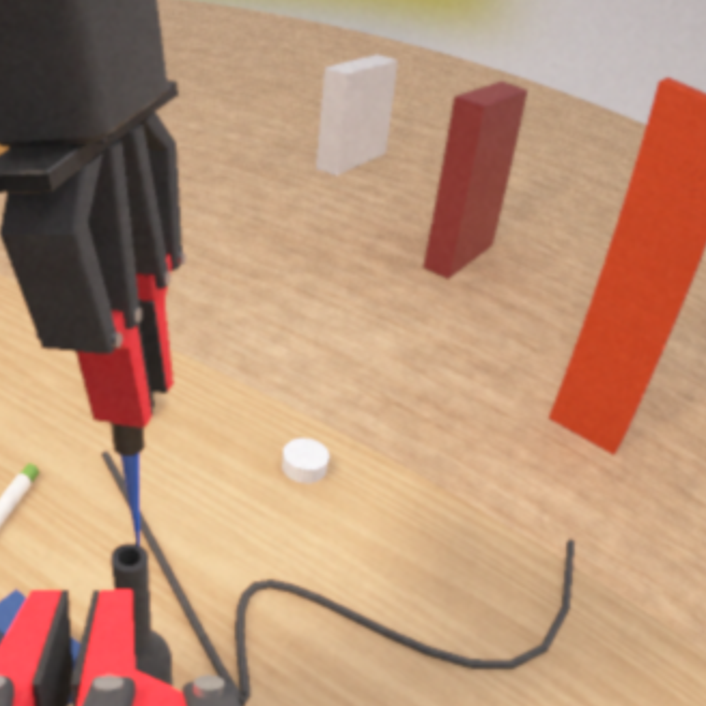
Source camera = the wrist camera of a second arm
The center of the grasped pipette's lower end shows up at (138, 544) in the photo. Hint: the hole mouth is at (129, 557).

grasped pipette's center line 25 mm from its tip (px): (134, 503)
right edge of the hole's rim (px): (141, 556)
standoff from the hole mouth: 0 mm
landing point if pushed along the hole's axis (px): (138, 544)
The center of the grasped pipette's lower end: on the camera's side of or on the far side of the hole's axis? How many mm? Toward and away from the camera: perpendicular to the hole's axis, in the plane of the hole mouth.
7 mm to the far side
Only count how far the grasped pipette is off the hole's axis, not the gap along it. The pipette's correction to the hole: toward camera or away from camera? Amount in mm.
Toward camera, 7 mm.
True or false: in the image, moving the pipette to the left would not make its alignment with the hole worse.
True
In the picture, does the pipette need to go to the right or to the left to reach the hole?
It needs to go to the left.
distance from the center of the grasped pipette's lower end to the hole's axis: 8 mm
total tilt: 2°
